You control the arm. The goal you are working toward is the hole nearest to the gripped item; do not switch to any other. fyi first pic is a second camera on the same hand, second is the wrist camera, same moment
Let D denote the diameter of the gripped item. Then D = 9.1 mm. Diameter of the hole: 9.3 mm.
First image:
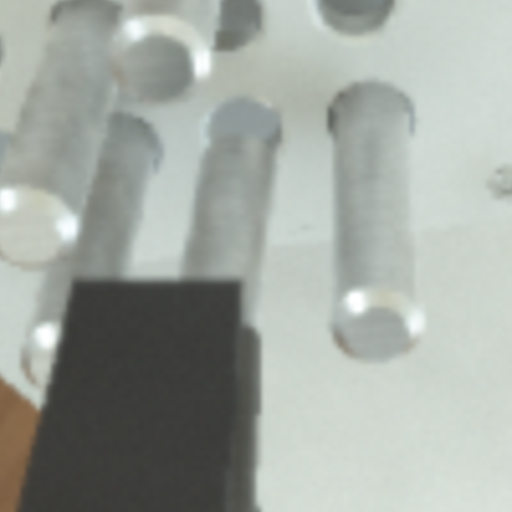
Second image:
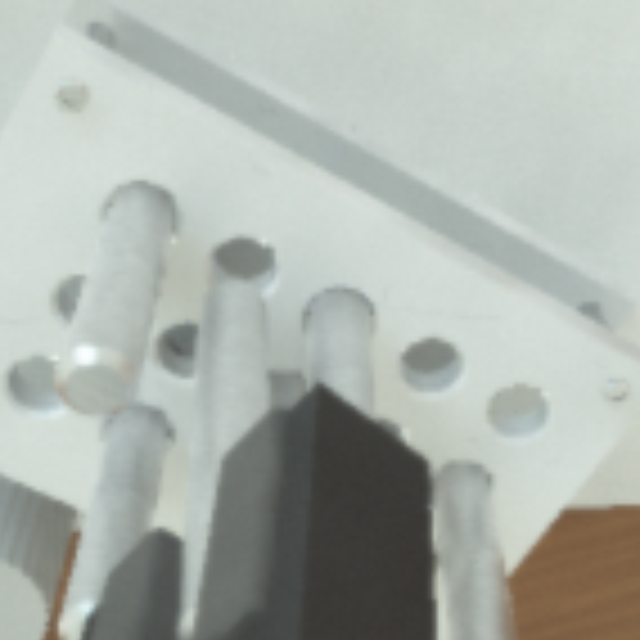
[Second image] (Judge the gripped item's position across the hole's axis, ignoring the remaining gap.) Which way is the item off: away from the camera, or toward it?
away
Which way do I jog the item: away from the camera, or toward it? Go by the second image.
toward
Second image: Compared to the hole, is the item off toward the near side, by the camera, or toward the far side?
Toward the far side, 1.2 mm.
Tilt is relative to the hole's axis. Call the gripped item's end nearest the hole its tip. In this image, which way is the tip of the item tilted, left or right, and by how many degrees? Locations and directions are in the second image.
Left, 3 degrees
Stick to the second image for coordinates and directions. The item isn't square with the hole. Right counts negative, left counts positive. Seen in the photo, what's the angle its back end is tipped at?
-3°
